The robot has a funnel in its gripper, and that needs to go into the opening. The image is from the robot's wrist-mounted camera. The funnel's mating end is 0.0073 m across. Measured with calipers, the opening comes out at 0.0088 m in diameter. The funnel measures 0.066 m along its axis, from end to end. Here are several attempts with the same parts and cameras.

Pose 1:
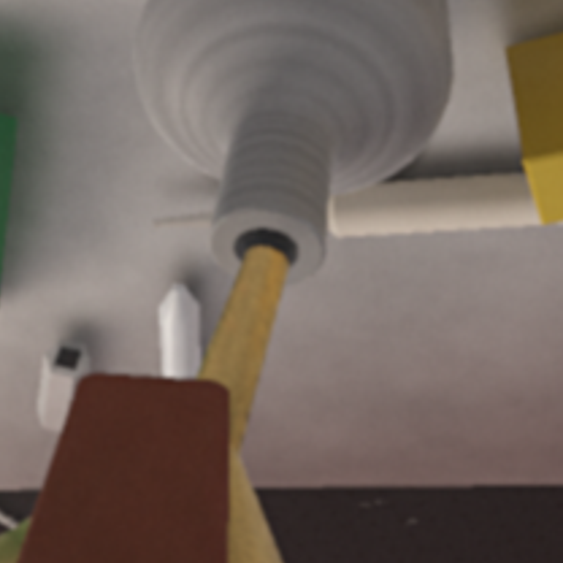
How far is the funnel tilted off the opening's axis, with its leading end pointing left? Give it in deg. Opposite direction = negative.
-8
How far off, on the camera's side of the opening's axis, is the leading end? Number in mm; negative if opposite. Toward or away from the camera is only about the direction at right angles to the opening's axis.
2.8
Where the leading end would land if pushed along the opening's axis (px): (270, 236)

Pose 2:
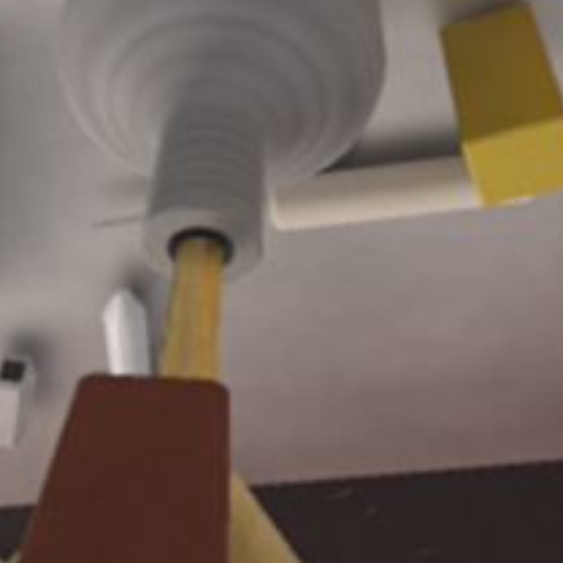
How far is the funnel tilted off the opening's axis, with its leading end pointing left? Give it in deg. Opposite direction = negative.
0
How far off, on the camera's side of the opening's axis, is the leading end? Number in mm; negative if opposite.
0.0
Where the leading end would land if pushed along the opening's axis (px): (200, 249)

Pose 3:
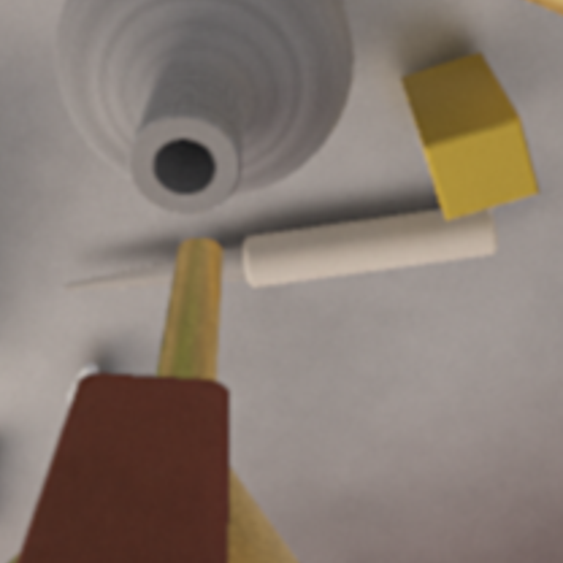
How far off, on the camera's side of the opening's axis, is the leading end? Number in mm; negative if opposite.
-4.9
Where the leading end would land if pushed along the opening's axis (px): (207, 202)

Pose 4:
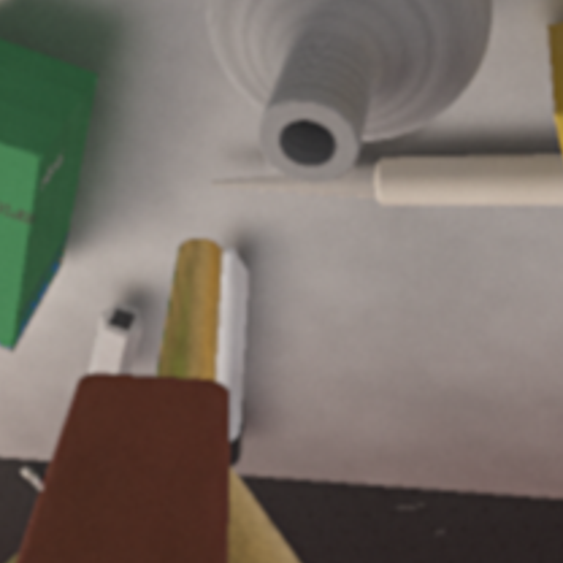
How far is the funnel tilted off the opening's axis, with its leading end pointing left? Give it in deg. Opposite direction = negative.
11
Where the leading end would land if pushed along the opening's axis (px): (248, 132)

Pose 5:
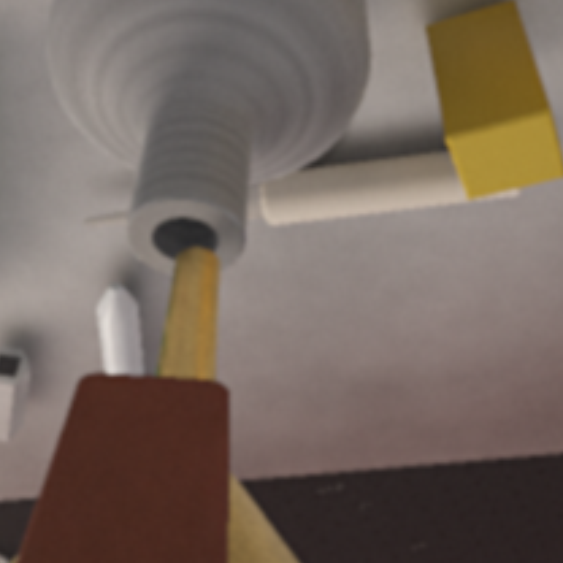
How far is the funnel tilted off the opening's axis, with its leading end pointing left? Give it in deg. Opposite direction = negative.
0
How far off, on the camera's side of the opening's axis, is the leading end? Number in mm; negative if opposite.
-1.0
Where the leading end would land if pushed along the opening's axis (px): (199, 246)

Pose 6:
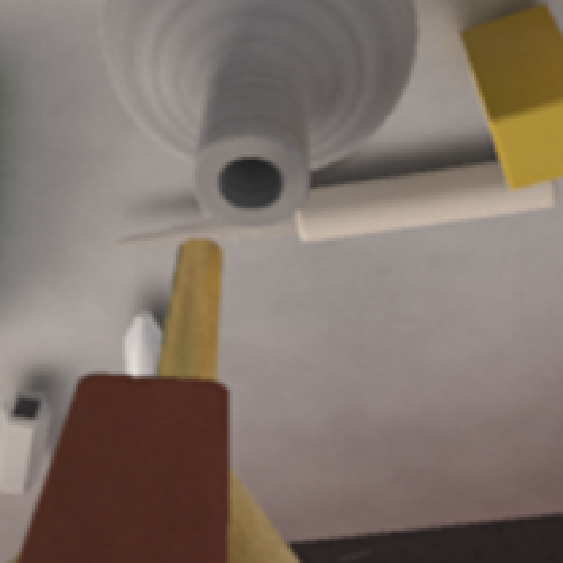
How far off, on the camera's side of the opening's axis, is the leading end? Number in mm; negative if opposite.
-5.8
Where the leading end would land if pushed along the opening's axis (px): (205, 214)
